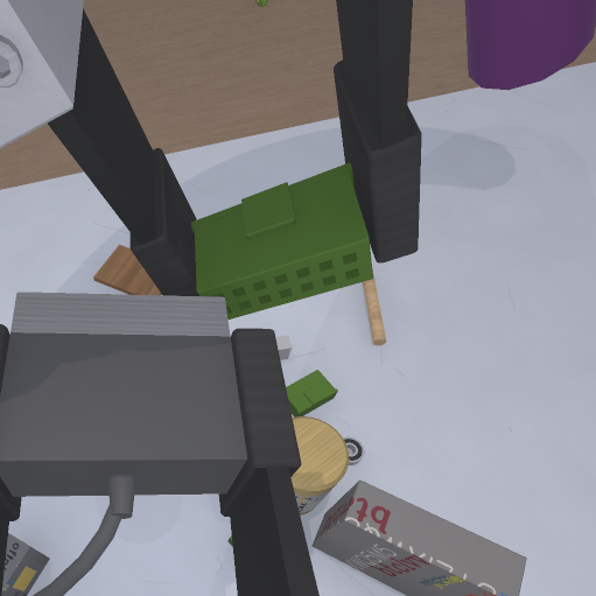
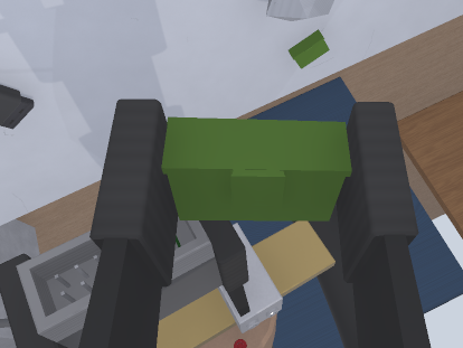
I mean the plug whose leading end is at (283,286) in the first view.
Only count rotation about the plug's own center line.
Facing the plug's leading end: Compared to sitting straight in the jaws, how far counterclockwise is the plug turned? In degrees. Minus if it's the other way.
0.0
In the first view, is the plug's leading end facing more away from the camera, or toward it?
toward
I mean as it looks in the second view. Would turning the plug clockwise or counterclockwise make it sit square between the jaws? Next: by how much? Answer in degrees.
0.0°
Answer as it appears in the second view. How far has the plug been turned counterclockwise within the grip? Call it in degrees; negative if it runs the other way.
0.0
